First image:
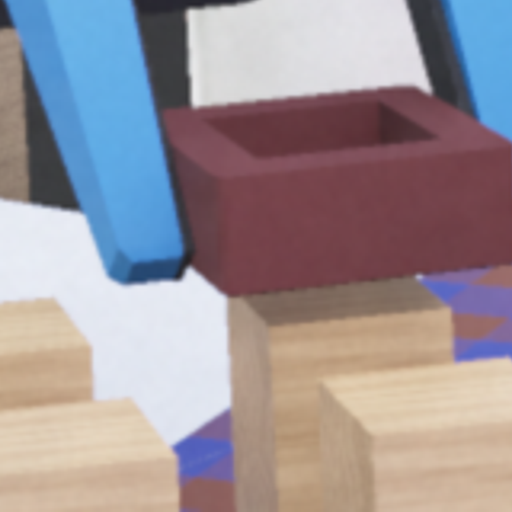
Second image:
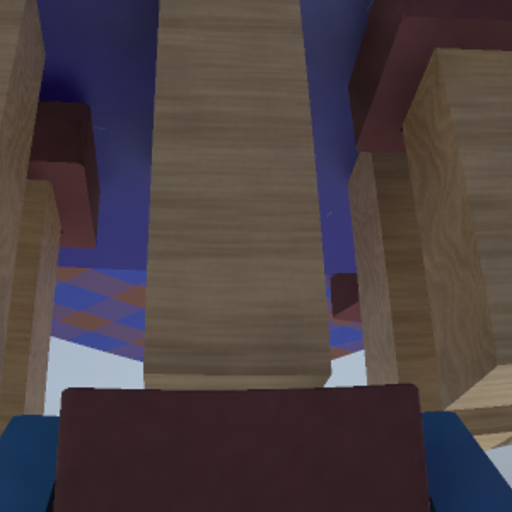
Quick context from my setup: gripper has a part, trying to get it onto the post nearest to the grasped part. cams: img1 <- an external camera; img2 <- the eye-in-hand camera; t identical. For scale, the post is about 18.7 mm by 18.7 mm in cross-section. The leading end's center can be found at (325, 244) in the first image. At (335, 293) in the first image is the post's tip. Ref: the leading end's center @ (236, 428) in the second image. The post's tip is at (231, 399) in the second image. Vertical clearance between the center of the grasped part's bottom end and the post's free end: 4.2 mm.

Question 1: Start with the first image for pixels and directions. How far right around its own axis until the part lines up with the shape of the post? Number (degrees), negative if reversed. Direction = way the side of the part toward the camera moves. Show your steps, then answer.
Across its leading end, its midline runs from (178, 260) to (469, 227)
Matched to the post, that would run from (176, 258) to (471, 229)
So it's rolled about 3° right
Answer: -3
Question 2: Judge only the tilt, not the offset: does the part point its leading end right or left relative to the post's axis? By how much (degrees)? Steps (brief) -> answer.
Leading end at (325, 244)
10 mm back along its center line: (320, 148)
If it were straight, that would be at (320, 148)
The difference has a component of 0.0 px left
At about 9.83 px/mm, that's 0.0 / 9.83 = 0.0 mm
Its back end leans asin(0.0 / 10) = 0° that way
Answer: 0°
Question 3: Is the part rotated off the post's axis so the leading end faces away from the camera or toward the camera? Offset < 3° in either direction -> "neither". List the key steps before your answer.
Leading end at (325, 244)
10 mm back along its center line: (320, 148)
If it were straight, that would be at (320, 148)
The difference has a component of 0.0 px toward the camera
At about 2.29 px/mm, that's 0.0 / 2.29 = 0.0 mm
Its back end leans asin(0.0 / 10) = 0° that way
Answer: neither
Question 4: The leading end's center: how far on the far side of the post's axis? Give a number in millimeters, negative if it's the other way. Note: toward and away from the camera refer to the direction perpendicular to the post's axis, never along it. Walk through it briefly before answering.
The first image: leading end at (325, 244), post at (335, 293)
The second image: leading end at (236, 428), post at (231, 399)
Let g be the gap along the axis, d the offset away from the first image's camera, and s the offset to the right in the first image
s ≈ -0.8 mm
In the first image it looks 5.0 mm out along the axis: 0.96 g + 0.27 d = 5.0
In the second image it looks 3.1 mm out along the axis: 0.97 g - 0.24 d + 0.08 s = 3.1
Solving: g = 4.2 mm, d = 3.7 mm
Answer: 3.7
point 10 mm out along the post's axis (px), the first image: (330, 197)
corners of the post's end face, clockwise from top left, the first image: (223, 279), (397, 262), (451, 308), (269, 327)
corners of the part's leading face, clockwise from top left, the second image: (58, 385), (421, 381), (360, 451), (102, 453)
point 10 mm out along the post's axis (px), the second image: (232, 487)
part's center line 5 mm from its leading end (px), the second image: (236, 474)
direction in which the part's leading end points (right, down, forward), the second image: [0.00, -0.78, 0.63]
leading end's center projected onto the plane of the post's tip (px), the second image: (235, 390)
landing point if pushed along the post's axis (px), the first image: (327, 284)
